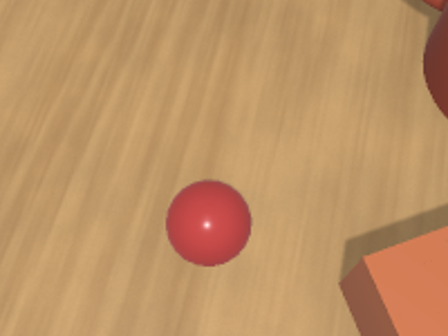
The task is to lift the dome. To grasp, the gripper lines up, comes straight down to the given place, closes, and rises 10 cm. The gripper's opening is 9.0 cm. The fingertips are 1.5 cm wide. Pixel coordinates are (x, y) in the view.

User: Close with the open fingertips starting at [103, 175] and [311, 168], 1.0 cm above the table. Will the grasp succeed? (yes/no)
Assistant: no
